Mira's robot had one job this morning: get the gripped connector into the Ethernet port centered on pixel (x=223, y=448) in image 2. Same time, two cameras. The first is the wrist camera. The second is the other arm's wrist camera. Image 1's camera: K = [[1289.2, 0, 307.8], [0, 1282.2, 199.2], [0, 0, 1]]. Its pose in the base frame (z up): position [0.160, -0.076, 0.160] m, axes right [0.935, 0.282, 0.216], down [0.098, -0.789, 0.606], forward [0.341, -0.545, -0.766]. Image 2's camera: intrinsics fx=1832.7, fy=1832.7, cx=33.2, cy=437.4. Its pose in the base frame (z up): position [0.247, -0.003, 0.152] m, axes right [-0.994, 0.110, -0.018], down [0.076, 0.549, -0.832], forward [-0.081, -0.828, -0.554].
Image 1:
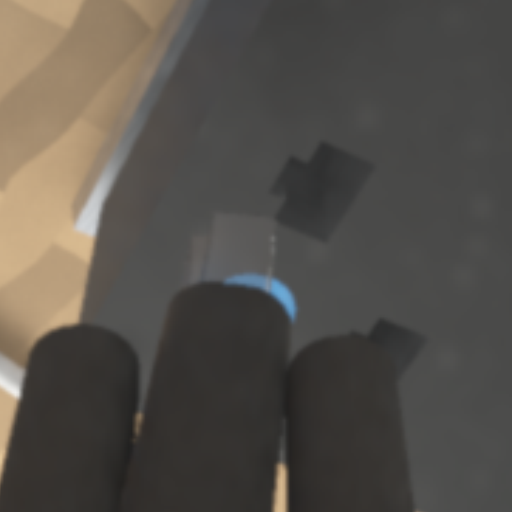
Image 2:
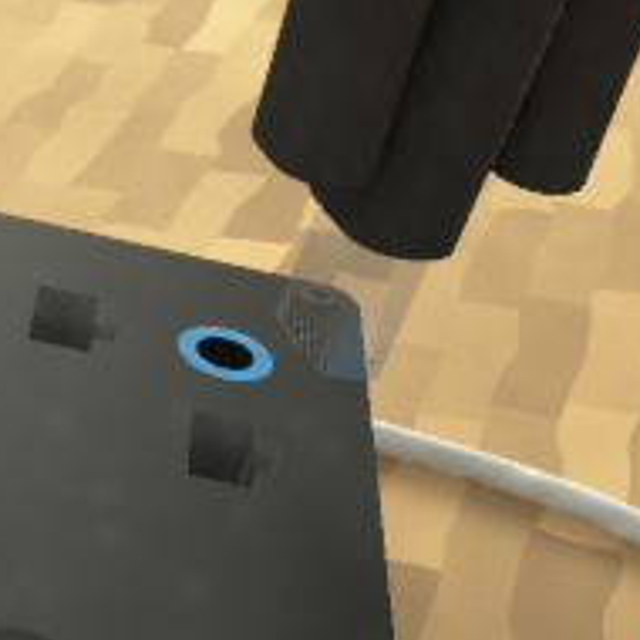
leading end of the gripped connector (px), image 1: (242, 257)
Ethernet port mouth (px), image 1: (323, 193)
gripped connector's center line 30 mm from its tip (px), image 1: (210, 450)
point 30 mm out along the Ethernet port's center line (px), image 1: (336, 359)
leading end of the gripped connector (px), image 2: (324, 348)
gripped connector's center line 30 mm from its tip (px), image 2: (436, 81)
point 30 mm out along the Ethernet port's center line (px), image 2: (303, 192)
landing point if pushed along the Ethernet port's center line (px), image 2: (294, 435)
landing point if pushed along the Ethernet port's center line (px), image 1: (243, 202)

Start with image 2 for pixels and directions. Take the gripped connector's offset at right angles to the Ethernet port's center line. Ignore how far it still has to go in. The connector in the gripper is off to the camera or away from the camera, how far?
Away from the camera, 7 mm.

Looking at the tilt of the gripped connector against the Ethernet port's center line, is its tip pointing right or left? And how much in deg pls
left, 4 degrees

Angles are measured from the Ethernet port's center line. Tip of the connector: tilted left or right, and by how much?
Left by 4°

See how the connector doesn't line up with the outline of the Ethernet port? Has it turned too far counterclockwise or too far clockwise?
counterclockwise

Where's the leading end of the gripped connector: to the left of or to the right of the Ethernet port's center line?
right

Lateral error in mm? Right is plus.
7 mm

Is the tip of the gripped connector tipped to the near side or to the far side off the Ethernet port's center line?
near side

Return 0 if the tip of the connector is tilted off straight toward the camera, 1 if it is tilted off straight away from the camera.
0

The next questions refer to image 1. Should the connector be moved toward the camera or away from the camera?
toward the camera

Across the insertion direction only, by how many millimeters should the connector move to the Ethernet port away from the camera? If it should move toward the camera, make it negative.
-1 mm
